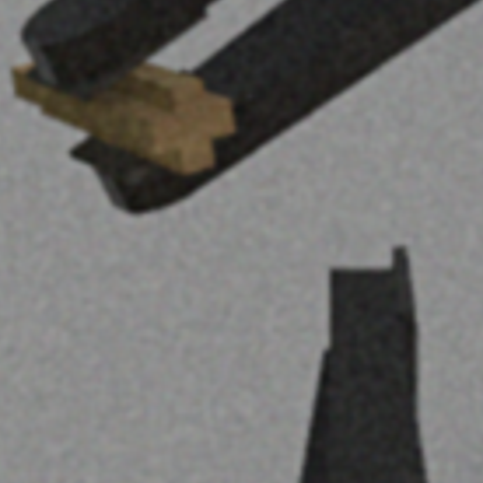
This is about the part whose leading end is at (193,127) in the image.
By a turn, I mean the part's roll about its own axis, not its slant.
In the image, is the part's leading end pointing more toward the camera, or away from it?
Toward
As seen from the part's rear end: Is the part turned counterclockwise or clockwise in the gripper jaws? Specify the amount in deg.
Counterclockwise, 20°
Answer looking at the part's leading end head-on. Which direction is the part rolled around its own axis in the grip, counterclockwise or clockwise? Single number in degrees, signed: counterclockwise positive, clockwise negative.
-20
